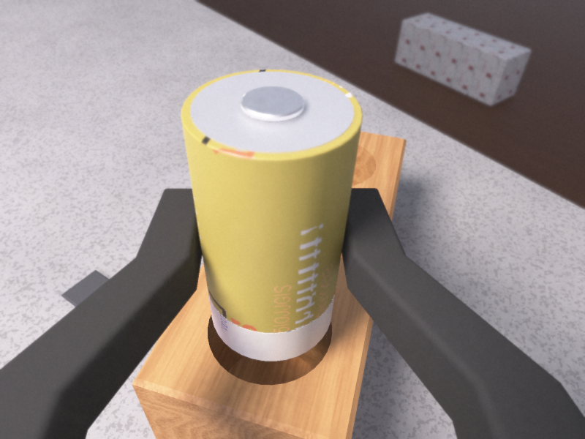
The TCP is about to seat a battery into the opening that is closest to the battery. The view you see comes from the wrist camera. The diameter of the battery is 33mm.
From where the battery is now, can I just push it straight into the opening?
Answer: Yes. It's lined up and straight, so slide it straight in.

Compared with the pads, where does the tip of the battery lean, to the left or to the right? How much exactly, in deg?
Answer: 0 deg

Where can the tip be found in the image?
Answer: (272, 307)

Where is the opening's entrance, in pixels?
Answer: (270, 326)

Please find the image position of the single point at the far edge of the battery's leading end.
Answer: (271, 263)

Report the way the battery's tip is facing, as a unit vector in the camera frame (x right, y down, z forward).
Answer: [-0.03, 0.74, 0.68]

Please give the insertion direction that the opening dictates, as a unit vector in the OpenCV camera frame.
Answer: [-0.03, 0.74, 0.68]

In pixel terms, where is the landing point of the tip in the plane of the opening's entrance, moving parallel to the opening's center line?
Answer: (272, 326)

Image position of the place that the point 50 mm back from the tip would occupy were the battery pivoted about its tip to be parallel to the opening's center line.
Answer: (271, 156)

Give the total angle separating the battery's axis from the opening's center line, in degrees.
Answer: 0 deg
